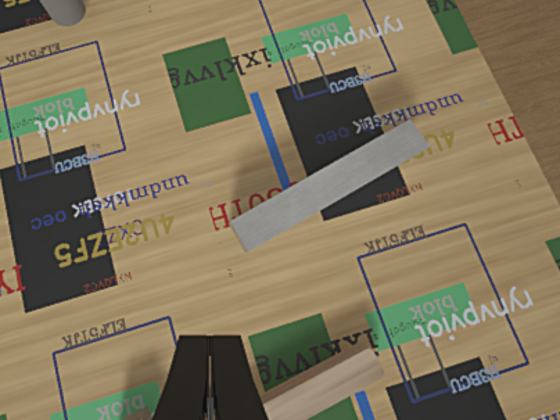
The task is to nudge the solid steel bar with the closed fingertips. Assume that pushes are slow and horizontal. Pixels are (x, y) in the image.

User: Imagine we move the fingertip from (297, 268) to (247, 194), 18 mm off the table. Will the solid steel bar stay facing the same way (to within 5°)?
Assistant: No
